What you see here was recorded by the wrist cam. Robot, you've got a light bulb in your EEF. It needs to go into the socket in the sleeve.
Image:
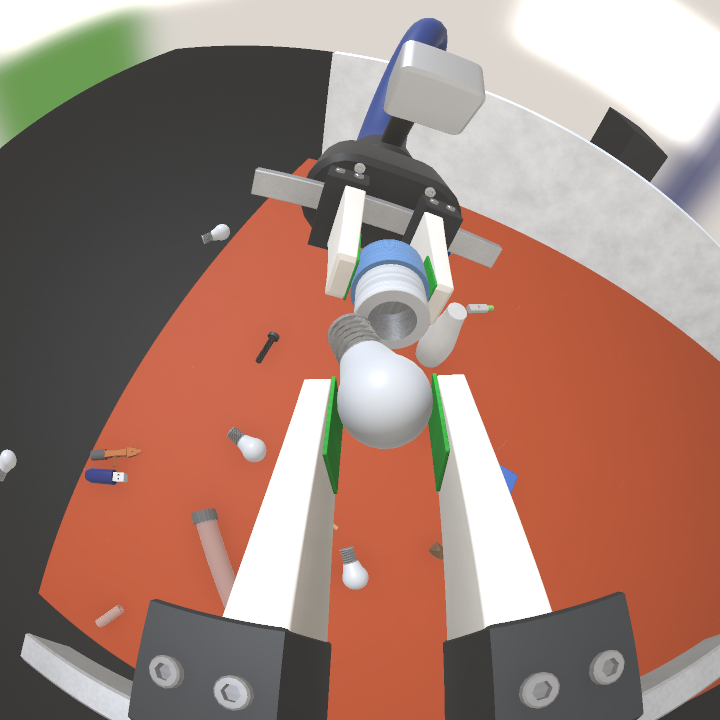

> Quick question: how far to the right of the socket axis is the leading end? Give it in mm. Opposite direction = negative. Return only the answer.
-11.4
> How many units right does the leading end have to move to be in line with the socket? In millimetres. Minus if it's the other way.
+11.4
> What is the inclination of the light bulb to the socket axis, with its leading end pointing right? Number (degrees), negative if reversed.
-21
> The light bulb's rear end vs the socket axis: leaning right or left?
right
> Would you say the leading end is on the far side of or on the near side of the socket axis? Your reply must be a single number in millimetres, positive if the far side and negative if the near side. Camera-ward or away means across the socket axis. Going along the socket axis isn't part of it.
+0.7
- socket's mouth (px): (392, 321)
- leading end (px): (348, 331)
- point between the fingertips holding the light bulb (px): (384, 399)
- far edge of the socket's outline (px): (391, 340)
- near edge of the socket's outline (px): (393, 301)
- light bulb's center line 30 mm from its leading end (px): (394, 419)
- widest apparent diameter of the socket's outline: 50 px
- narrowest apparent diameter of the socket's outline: 39 px
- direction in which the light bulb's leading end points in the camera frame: [-0.33, -0.65, 0.69]
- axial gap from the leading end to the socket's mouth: 3.1 mm
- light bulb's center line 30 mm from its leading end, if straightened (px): (341, 427)
